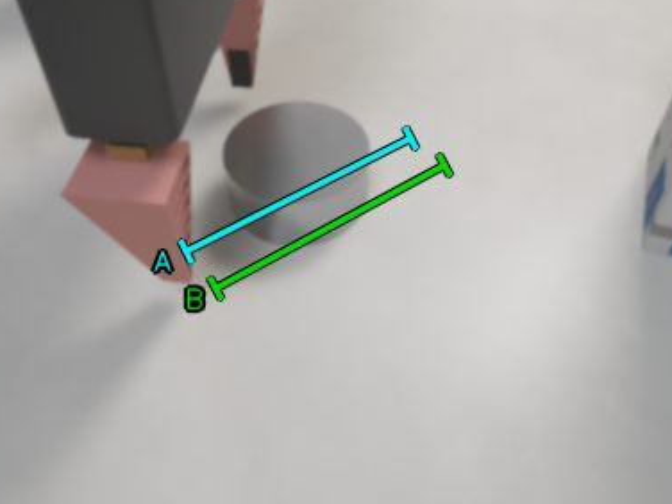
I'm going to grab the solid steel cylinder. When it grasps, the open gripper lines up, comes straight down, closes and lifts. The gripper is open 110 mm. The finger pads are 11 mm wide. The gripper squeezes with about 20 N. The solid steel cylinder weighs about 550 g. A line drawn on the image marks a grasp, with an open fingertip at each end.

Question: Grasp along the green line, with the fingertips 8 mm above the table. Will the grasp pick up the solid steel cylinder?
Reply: No.
